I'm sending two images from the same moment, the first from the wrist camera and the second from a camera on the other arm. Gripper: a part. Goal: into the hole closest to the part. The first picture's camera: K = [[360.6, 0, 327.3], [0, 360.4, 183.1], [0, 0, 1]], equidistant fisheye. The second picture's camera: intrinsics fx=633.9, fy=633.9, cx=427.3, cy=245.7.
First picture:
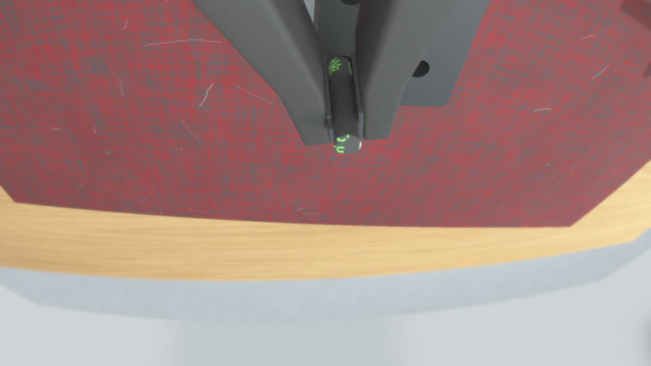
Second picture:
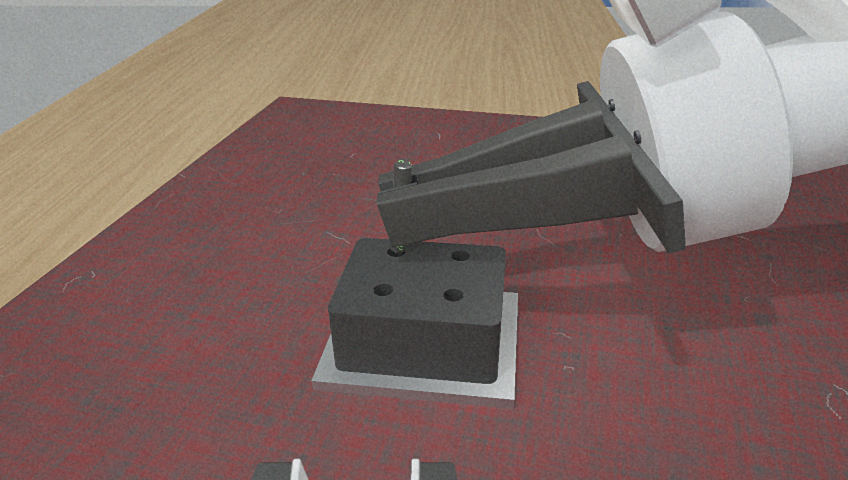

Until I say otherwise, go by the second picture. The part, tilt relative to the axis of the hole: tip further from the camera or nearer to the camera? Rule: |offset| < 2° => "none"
none
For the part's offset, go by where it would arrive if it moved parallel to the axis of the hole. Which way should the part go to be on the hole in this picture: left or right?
left
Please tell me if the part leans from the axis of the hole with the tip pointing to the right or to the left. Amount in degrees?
left, 5°
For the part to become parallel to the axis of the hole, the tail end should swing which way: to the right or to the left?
left
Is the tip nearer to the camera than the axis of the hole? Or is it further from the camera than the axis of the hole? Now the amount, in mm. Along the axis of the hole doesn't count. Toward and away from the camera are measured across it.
further, 1.2 mm
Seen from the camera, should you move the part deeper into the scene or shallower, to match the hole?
Shallower
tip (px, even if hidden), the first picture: (339, 64)
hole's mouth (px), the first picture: (342, 64)
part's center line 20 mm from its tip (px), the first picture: (342, 99)
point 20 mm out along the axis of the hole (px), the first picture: (348, 104)
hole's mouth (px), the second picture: (396, 251)
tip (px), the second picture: (398, 249)
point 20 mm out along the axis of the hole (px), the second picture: (394, 210)
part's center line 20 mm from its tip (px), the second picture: (400, 208)
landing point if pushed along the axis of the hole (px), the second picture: (398, 250)
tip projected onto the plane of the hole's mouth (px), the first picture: (339, 63)
